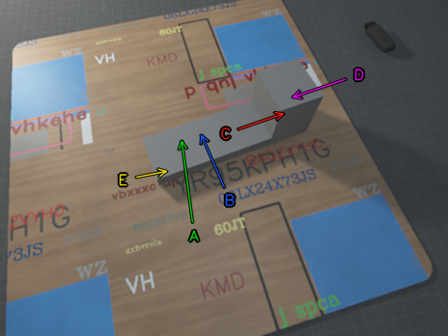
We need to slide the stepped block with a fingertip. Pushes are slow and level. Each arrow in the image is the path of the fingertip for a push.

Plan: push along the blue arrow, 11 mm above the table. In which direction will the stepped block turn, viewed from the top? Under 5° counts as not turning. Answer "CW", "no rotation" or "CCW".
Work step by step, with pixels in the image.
The push goes from (224, 187) to (201, 135).
In the image, it goes mostly up.
The center of mass is at (252, 118). Projected to the push's height, it's at (251, 124).
The push's line passes left of the center of mass.
Pushing up, left of the center of mass, turns it clockwise.
Answer: CW
